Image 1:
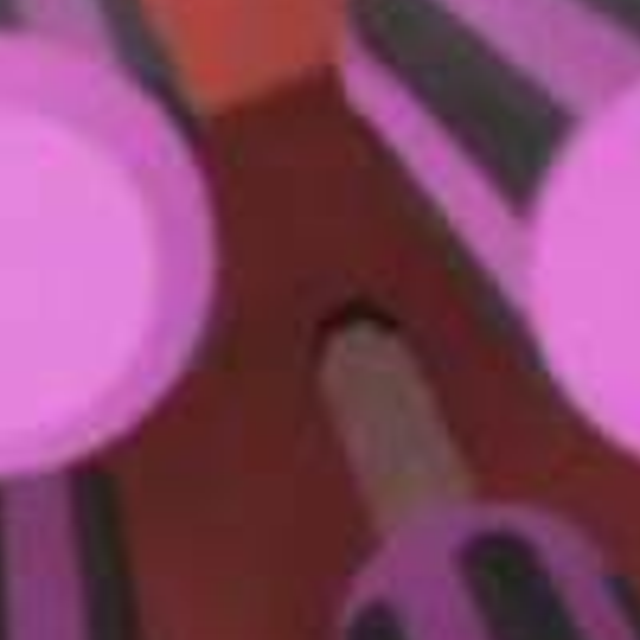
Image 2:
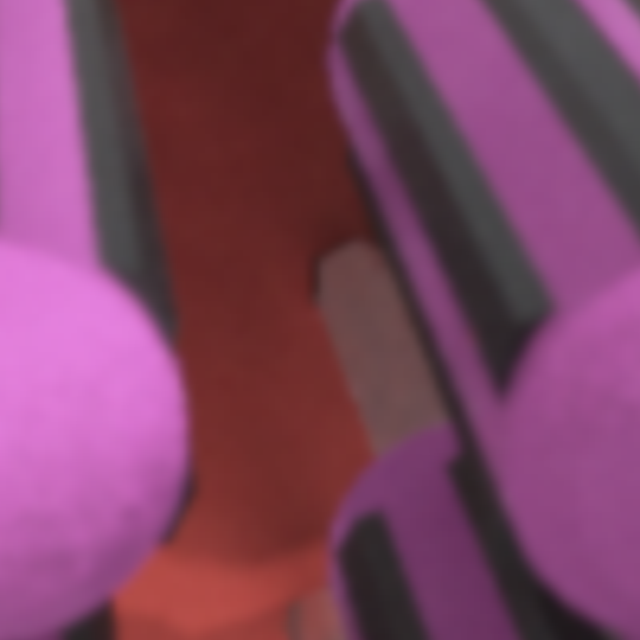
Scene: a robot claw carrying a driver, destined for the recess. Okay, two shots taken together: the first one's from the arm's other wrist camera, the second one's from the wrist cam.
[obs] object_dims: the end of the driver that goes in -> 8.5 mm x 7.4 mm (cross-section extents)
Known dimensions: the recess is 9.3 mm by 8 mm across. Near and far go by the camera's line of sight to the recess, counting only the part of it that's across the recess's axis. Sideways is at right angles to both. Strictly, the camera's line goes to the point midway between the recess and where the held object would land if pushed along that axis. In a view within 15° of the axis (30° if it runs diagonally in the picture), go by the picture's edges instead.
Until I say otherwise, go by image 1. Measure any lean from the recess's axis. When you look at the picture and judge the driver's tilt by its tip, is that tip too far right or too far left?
The tip is too far right.
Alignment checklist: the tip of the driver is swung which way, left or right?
right
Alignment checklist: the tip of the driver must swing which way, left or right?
left
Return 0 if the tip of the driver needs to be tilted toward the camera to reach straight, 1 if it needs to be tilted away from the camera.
1
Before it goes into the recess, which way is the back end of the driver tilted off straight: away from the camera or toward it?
The back end is tilted 2° away from the camera.
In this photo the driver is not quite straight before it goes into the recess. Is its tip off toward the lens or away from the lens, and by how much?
Toward the lens, 2°
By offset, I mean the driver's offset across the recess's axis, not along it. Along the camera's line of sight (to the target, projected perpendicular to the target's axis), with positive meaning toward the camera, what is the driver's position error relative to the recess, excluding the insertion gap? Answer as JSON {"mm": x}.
{"mm": -1.0}
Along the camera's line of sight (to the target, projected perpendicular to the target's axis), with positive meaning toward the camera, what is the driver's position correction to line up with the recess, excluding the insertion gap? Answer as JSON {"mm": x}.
{"mm": 1.0}
